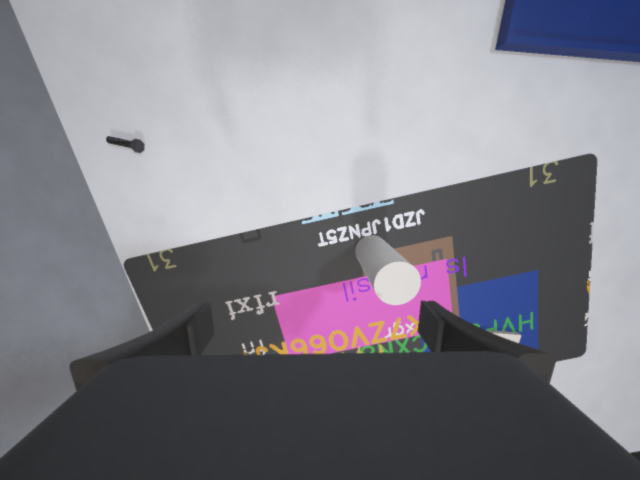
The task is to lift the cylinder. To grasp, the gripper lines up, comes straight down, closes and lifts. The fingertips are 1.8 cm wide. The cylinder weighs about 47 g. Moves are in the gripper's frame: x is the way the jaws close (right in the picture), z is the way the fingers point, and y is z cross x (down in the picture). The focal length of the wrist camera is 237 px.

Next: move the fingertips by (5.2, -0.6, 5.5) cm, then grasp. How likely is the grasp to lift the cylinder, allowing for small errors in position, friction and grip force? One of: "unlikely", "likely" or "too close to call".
likely
